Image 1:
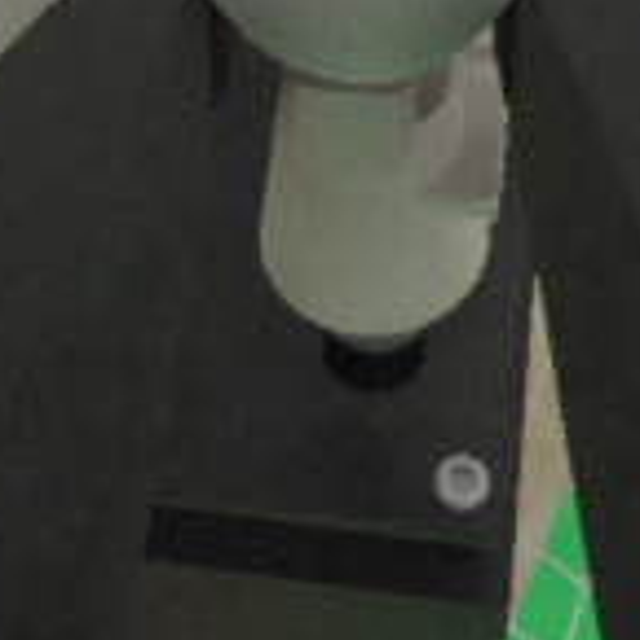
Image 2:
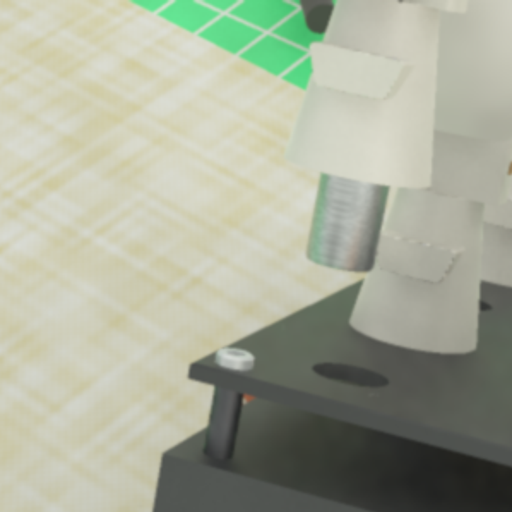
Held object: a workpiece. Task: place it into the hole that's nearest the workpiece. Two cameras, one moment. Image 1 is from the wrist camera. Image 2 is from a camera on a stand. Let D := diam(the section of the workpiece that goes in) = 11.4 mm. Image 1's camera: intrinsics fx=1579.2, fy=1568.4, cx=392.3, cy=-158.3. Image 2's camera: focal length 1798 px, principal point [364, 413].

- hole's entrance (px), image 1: [373, 344]
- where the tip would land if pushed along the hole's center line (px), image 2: [318, 368]
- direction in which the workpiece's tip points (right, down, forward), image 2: [-0.19, 0.95, 0.25]
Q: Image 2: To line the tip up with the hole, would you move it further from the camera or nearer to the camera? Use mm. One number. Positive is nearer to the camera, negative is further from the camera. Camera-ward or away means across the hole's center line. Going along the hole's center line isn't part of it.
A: 0.2
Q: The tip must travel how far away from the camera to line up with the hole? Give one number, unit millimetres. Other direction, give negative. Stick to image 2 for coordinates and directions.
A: -0.2
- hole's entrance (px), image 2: [350, 374]
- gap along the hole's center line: 17.8 mm
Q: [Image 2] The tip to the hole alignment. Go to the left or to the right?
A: right
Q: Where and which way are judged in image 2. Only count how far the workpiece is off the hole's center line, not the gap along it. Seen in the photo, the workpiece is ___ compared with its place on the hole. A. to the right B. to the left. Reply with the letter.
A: B
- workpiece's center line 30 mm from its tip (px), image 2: [374, 79]
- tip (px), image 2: [338, 263]
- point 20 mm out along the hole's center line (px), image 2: [374, 257]
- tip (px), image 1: [376, 307]
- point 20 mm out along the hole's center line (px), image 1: [373, 255]
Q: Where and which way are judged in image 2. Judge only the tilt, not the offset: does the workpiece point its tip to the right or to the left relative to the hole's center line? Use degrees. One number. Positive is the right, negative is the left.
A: -0.1
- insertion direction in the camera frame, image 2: [-0.19, 0.95, 0.26]
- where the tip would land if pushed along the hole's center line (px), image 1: [377, 385]
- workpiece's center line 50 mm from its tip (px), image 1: [366, 19]
